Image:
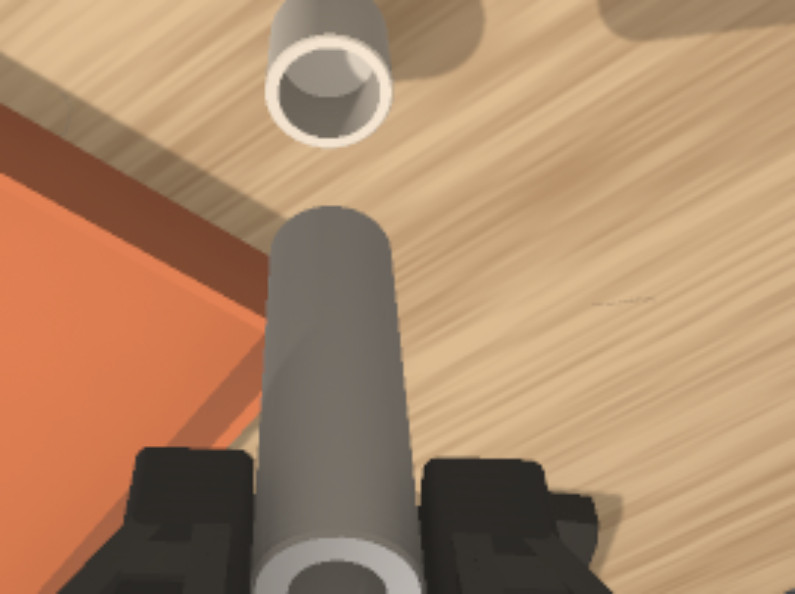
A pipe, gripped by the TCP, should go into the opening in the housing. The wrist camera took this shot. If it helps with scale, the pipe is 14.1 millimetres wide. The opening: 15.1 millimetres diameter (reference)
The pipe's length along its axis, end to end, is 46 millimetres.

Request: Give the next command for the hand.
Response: It's lined up and straight, so push it straight in.
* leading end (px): [330, 256]
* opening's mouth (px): [329, 94]
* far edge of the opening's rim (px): [329, 138]
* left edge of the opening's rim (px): [278, 94]
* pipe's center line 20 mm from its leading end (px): [333, 372]
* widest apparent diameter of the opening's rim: 102 px
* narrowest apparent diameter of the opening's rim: 90 px
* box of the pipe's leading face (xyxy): [270, 205, 390, 304]
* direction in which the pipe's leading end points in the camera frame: [0.03, -0.49, 0.87]
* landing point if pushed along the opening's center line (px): [328, 96]
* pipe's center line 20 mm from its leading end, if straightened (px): [331, 373]
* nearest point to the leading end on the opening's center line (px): [331, 253]
